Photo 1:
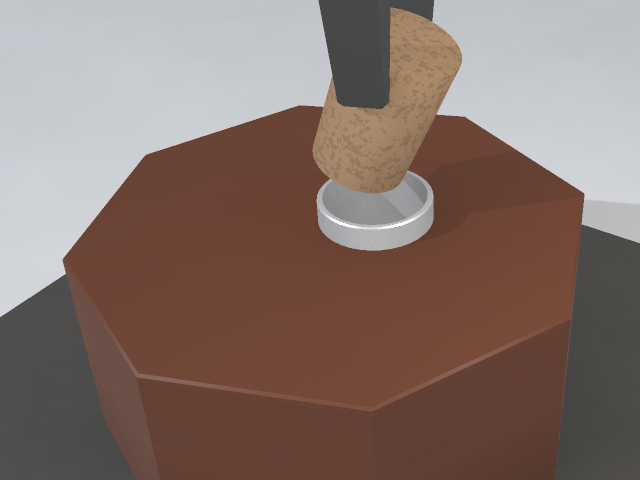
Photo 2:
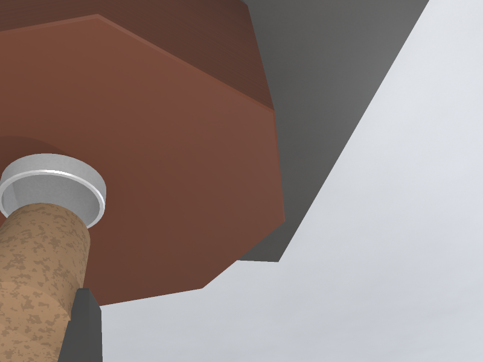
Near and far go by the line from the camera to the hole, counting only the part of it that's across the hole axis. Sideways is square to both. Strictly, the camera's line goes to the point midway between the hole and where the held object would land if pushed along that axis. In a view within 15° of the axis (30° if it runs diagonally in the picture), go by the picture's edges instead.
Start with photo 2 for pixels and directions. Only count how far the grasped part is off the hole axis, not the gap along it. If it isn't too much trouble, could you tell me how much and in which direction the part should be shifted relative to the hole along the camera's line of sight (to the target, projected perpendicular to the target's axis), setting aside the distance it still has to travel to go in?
5 mm toward the camera
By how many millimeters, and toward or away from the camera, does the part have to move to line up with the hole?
5 mm toward the camera.
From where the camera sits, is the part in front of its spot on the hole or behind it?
behind
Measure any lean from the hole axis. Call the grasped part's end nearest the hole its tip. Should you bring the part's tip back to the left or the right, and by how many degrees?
The left, 7°
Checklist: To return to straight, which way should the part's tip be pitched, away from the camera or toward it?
The tip should be pitched 20° toward the camera.
